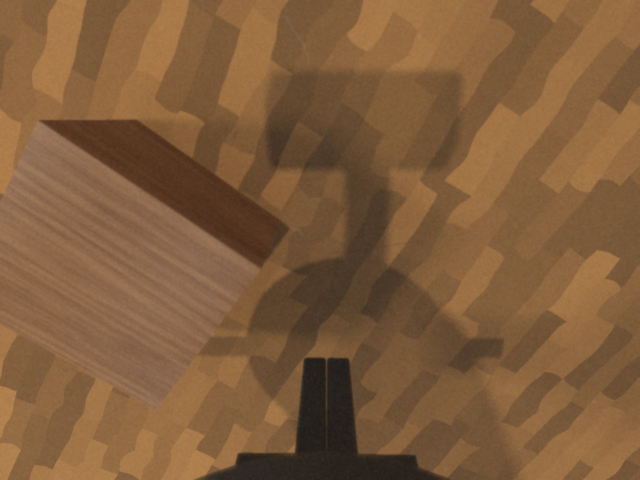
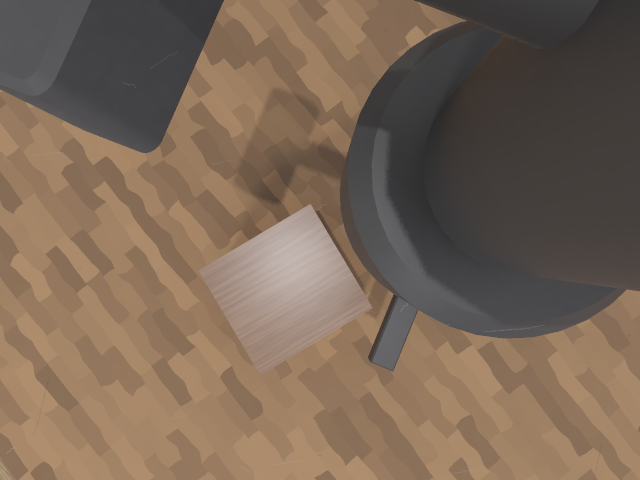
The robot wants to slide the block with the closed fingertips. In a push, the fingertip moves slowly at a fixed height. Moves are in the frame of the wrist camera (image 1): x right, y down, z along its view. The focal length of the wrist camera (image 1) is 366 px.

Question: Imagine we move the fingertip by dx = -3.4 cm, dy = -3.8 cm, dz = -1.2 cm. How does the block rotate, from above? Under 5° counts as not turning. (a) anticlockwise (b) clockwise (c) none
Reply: a
